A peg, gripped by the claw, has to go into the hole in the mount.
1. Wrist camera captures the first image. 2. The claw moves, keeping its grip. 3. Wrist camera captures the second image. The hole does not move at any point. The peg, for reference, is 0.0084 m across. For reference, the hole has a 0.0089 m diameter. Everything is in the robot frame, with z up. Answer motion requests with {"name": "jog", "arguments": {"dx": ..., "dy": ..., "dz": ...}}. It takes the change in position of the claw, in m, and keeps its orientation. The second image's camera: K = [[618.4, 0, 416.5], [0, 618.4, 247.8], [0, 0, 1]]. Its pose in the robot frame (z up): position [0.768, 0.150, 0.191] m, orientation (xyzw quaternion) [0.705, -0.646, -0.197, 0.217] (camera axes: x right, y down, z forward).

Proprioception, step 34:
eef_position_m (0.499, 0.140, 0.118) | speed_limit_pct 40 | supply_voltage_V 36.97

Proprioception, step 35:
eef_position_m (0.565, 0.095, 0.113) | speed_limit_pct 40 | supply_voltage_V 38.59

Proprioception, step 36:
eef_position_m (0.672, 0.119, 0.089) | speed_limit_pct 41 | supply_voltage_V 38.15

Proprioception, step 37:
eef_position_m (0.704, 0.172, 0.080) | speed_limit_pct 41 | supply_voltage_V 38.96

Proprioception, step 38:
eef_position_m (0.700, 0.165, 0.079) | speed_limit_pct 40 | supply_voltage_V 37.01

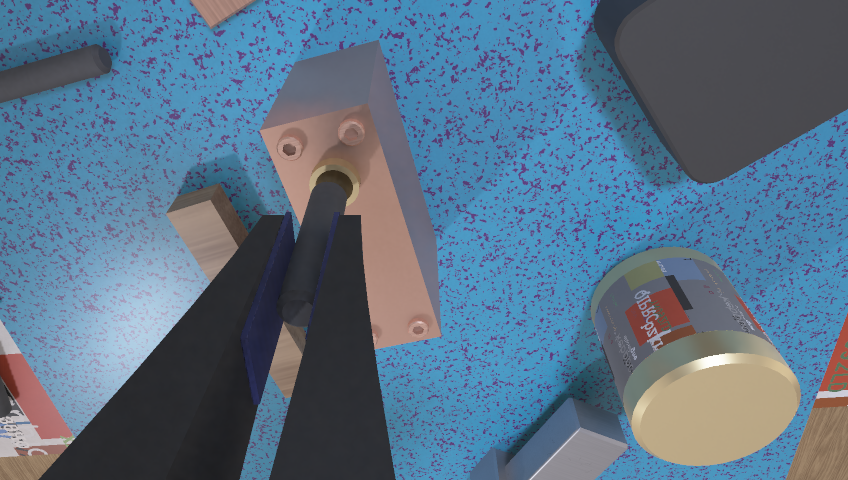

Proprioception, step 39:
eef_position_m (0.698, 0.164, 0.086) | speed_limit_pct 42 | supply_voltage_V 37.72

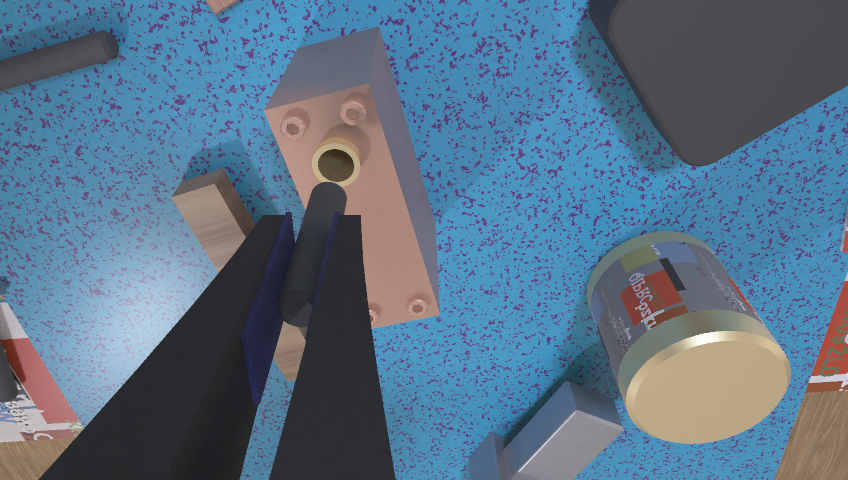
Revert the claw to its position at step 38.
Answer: {"name": "jog", "arguments": {"dx": 0.002, "dy": 0.001, "dz": -0.007}}
